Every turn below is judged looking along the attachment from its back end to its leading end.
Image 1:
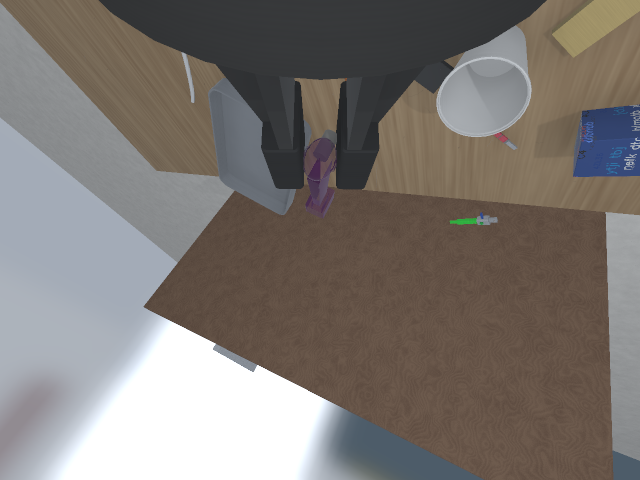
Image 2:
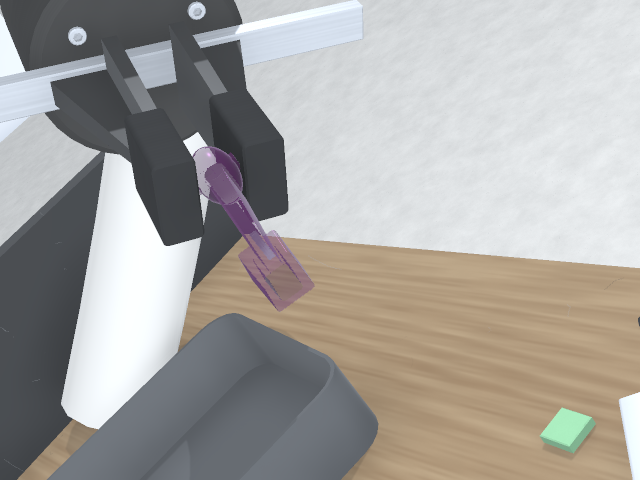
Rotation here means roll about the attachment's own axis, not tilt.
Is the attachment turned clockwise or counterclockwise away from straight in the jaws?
Clockwise
